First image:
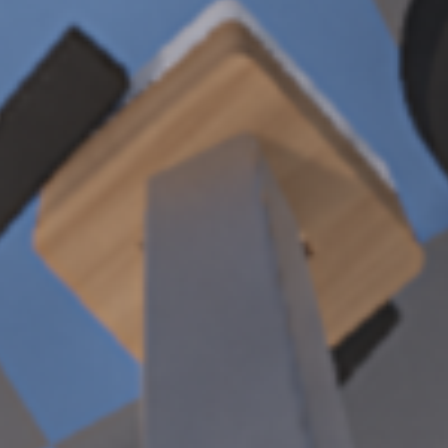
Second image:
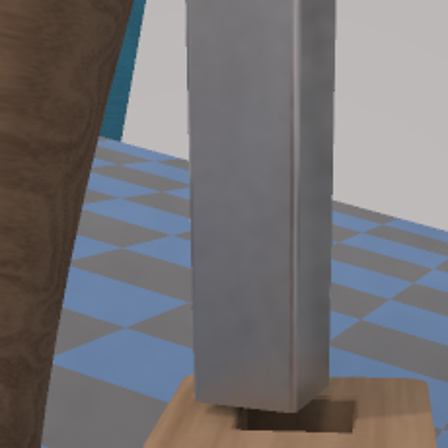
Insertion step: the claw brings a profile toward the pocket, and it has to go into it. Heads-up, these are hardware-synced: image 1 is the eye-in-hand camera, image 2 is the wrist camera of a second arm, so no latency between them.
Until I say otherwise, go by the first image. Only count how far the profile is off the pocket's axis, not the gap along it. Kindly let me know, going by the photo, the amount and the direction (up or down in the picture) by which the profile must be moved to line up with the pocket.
Down, 3.9 mm
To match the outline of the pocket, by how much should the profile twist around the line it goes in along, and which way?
Anticlockwise, 16°.
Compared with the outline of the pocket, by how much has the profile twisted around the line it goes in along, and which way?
Clockwise, 16°.
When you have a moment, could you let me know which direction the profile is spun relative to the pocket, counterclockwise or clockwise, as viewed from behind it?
Clockwise
